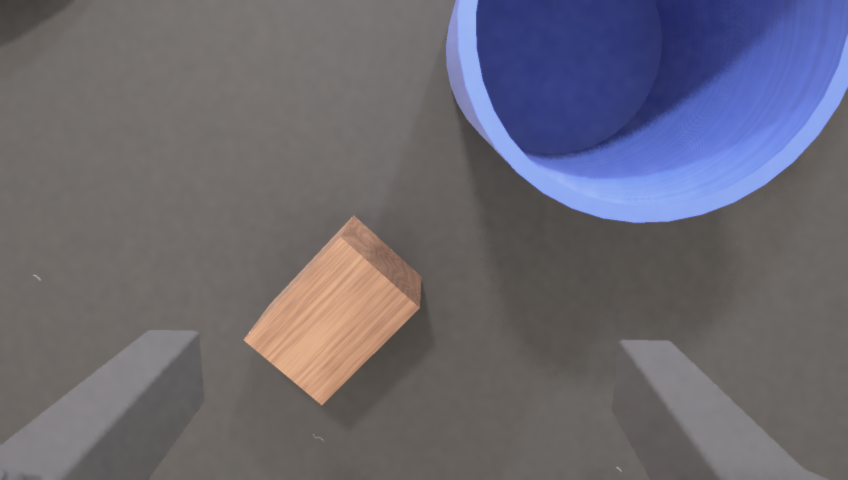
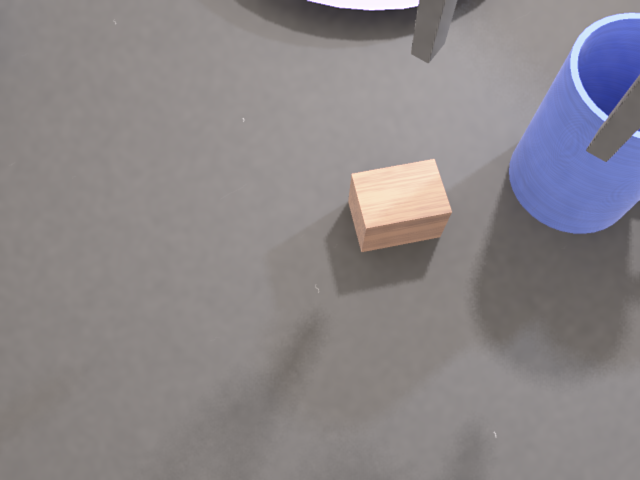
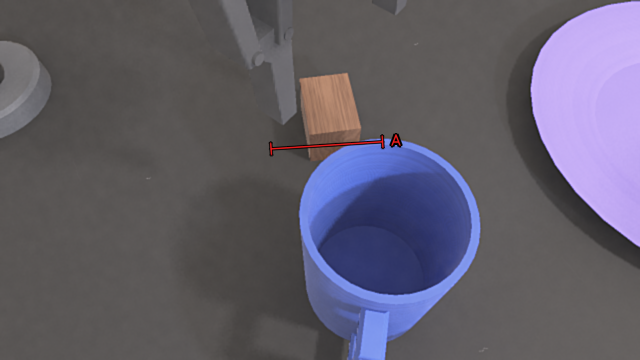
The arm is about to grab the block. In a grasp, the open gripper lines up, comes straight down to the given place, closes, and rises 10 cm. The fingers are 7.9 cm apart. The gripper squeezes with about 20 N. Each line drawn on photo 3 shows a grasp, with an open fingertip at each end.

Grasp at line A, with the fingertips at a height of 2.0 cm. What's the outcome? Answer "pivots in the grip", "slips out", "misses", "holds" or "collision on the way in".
holds
